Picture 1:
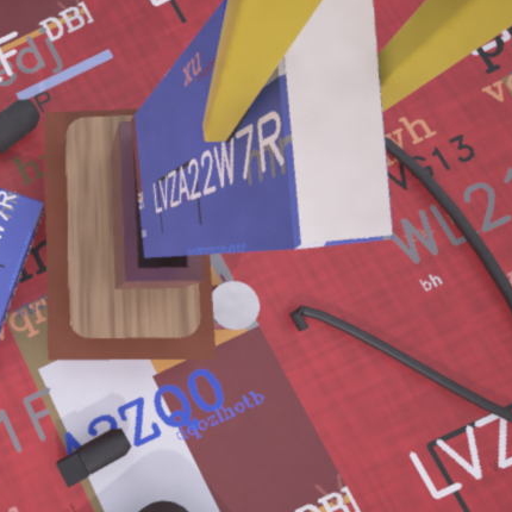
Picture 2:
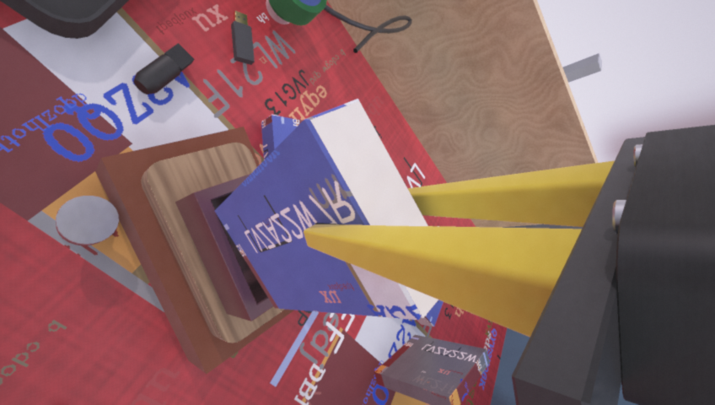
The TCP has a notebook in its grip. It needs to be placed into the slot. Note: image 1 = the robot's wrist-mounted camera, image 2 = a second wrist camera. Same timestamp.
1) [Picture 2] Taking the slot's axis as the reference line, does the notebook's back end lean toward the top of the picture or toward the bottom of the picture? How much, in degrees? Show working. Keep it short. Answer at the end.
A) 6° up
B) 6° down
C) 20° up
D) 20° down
Tip at (260, 250)
50 mm back along its center line: (294, 238)
If it were straight, that would be at (308, 247)
The difference has a component of 10.2 px toward the top of the picture
At about 2.13 px/mm, that's 10.2 / 2.13 = 4.8 mm
Its back end leans asin(4.8 / 50) = 6° that way, so its tip points toward the bottom of the picture
Answer: A

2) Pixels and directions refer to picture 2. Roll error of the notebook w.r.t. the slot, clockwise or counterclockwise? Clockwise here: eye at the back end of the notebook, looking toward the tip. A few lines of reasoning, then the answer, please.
Across its tip, its midline runs from (232, 203) to (288, 295)
Matched to the slot, that would run from (236, 201) to (284, 298)
So it's rolled about 5° counterclockwise
Answer: counterclockwise

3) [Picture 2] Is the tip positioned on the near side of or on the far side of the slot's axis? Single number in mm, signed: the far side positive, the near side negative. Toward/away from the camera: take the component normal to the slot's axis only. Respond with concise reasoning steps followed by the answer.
Picture 2: tip at (260, 250), slot at (252, 244)
Picture 1: tip at (160, 186), slot at (160, 199)
Let g be the gap along the axis, d the offset away from picture 2's camera, and s the offset downward in picture 2
s ≈ 3.6 mm
In picture 2 it looks 4.7 mm out along the axis: 0.42 g + 0.91 d - 0.02 s = 4.7
In picture 1 it looks 4.5 mm out along the axis: 0.34 g - 0.27 d + 0.9 s = 4.5
Solving: g = 5.8 mm, d = 2.6 mm
Answer: 2.6

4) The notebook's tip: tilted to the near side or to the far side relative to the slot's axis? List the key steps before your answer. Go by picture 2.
Tip at (260, 250)
50 mm back along its center line: (294, 238)
If it were straight, that would be at (308, 247)
The difference has a component of 12.2 px to the near side
At about 1.81 px/mm, that's 12.2 / 1.81 = 6.7 mm
Its back end leans asin(6.7 / 50) = 8° that way, so its tip points to the far side
Answer: far side

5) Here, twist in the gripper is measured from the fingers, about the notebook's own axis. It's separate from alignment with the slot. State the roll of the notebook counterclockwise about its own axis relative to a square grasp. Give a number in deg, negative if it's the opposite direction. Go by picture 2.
5
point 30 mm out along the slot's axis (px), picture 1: (175, 178)
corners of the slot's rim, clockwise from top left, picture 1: (133, 134), (180, 132), (187, 266), (139, 267)
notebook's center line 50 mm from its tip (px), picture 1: (202, 163)
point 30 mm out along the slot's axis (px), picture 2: (276, 242)
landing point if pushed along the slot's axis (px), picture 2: (256, 250)
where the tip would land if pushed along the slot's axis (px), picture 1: (157, 190)

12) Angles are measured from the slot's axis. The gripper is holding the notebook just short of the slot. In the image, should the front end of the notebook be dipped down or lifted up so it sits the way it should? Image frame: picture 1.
down
